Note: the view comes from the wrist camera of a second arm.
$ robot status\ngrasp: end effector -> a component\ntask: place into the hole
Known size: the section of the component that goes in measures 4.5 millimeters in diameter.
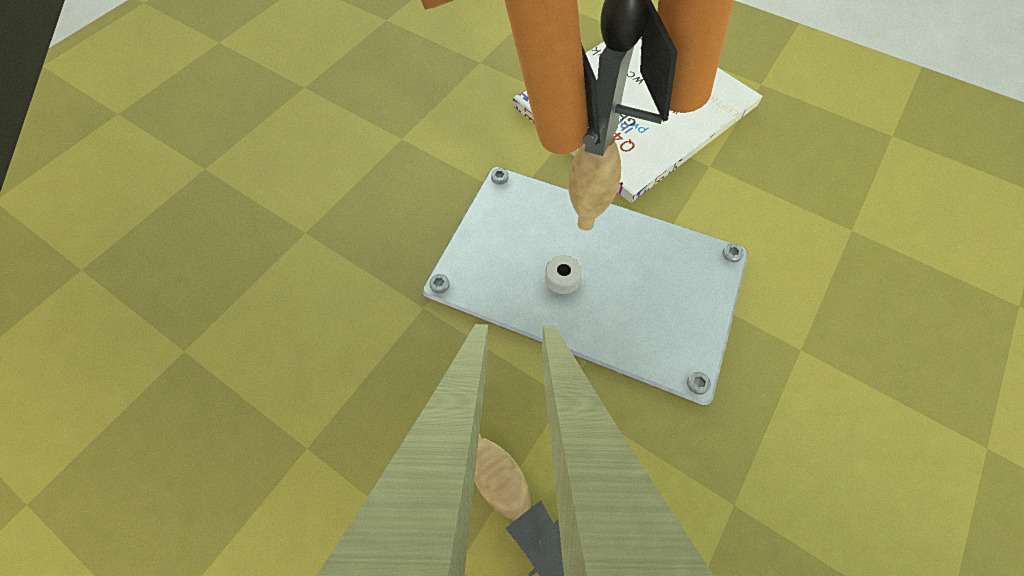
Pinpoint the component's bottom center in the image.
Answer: (585,224)
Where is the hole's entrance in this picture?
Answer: (563,270)
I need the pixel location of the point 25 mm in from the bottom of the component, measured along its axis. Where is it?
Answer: (600,146)
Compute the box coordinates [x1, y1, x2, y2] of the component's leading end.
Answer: [577, 219, 593, 230]
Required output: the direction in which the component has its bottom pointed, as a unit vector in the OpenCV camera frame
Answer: [-0.02, 0.62, 0.79]
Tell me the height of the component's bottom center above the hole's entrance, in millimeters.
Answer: 33.4
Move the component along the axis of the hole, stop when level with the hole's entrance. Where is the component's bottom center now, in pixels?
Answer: (573,284)
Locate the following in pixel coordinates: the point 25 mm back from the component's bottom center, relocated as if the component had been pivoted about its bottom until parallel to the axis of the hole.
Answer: (598,160)
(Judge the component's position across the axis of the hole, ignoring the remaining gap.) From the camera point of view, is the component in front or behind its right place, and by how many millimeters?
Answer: In front, 4.7 mm
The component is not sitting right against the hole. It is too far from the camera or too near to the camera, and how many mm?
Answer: Too near to the camera, by 4.7 mm.
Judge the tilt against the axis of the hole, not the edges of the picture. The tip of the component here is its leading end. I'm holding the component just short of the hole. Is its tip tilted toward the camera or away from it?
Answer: Toward the camera.
